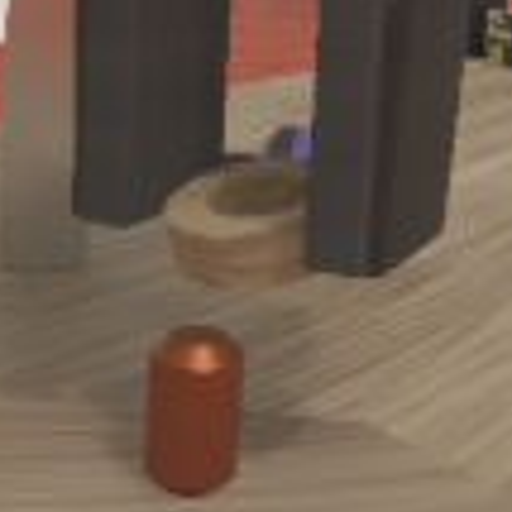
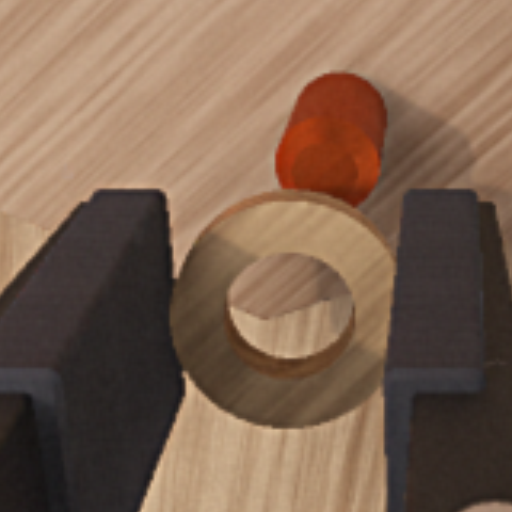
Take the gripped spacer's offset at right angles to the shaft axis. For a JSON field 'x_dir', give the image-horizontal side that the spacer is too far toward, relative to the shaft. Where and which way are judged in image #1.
right

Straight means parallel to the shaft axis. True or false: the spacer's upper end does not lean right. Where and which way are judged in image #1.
true

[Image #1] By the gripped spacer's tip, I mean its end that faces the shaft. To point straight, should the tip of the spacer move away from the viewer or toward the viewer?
toward

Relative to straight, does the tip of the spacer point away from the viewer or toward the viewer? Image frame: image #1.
away

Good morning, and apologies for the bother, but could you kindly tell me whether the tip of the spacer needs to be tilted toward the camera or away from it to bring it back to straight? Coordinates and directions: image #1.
Toward

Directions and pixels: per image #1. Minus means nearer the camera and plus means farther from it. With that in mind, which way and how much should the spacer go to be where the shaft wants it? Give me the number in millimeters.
-7.1 mm
